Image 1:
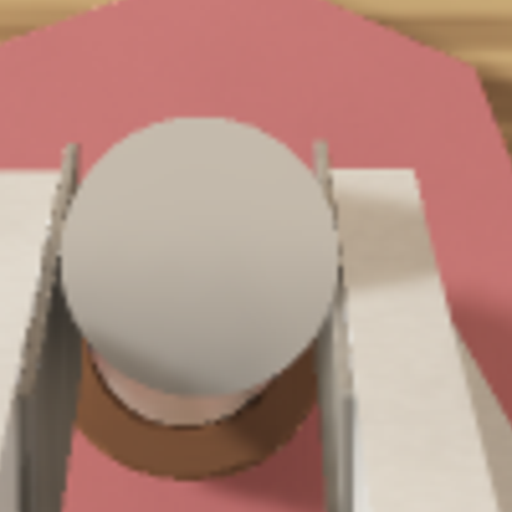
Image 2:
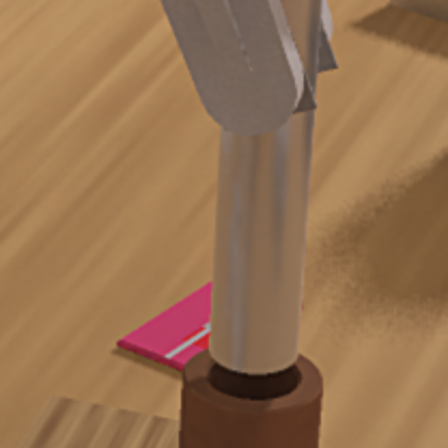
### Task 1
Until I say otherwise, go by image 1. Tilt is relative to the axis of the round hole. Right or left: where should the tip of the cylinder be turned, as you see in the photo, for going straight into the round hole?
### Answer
right
